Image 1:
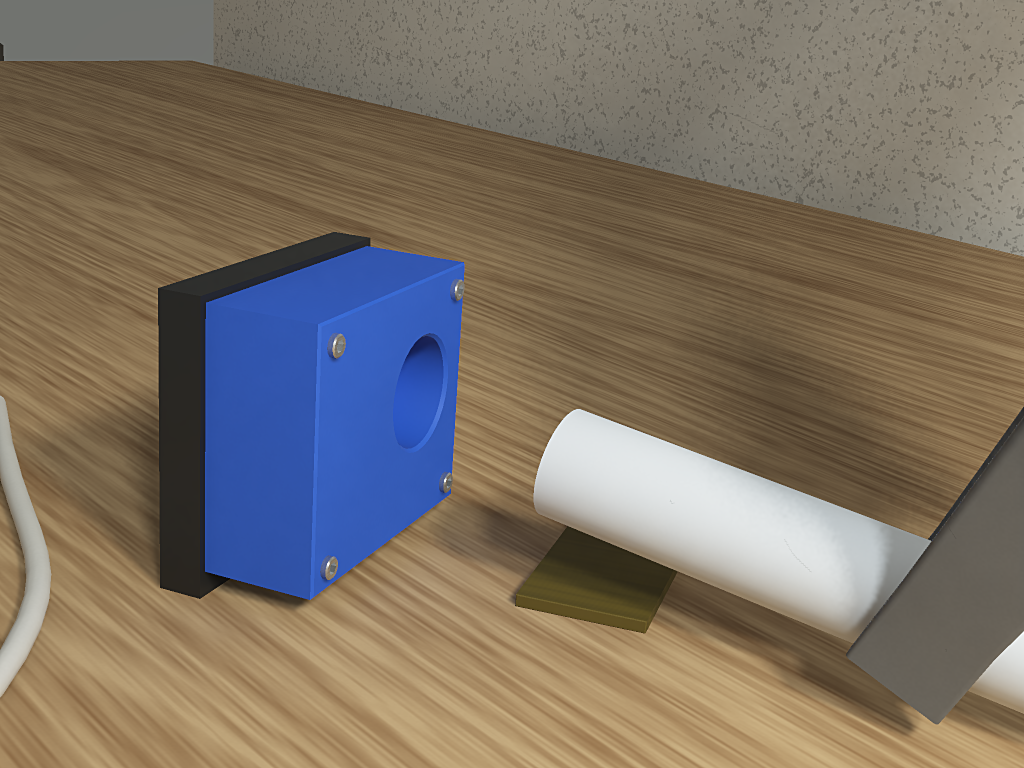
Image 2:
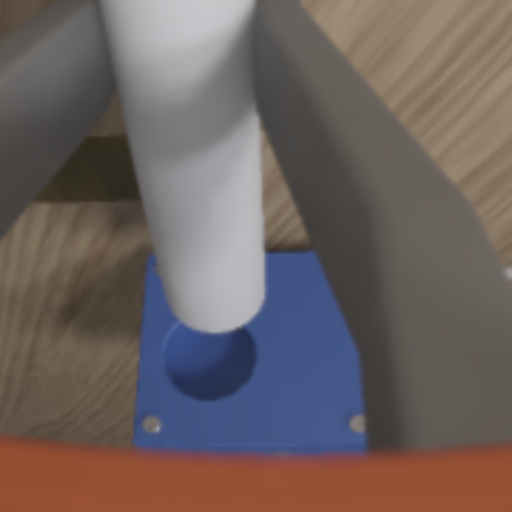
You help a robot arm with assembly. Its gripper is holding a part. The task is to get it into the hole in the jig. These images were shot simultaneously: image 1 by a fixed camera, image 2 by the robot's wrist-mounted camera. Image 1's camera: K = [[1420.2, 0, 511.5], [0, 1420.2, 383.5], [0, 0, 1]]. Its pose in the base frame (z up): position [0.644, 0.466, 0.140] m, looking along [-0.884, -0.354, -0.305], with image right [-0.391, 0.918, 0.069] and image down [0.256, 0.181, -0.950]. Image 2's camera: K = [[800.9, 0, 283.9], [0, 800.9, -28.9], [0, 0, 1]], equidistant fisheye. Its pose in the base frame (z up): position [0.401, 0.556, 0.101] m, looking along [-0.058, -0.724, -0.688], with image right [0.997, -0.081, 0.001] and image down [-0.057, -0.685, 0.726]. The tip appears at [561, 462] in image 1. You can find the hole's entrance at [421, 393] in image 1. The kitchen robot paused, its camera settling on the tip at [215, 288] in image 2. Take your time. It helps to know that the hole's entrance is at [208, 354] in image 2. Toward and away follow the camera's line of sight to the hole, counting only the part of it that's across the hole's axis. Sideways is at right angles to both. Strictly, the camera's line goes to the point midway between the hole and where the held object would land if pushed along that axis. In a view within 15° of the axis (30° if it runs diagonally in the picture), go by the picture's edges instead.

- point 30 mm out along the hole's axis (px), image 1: [541, 417]
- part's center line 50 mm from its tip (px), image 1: [774, 546]
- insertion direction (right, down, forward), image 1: [-0.92, -0.18, 0.35]
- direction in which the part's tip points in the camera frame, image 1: [-0.87, -0.32, 0.38]
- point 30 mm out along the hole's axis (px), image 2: [189, 322]
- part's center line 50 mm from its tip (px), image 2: [198, 169]
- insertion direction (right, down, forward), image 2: [0.08, 0.69, 0.72]
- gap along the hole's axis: 38.4 mm
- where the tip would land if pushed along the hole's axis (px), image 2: [236, 334]
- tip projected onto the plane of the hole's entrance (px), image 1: [404, 428]
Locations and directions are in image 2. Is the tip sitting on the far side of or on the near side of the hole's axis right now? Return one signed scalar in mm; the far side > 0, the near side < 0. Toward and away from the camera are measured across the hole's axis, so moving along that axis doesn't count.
2.0
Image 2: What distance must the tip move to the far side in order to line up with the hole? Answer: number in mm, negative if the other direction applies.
-2.0
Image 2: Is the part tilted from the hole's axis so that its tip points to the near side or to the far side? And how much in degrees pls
near side, 4.5°
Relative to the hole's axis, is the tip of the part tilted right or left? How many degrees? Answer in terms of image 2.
left, 7.7°
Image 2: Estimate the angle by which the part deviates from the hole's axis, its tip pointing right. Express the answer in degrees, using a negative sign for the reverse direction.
-7.7
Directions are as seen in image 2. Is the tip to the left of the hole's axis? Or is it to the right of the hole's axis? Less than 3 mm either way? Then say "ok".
right
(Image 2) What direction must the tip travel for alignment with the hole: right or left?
left
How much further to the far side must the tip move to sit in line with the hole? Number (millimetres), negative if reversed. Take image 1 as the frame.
5.0
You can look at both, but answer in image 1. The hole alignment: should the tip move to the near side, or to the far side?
far side
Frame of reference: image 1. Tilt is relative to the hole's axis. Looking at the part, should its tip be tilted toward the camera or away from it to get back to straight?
toward
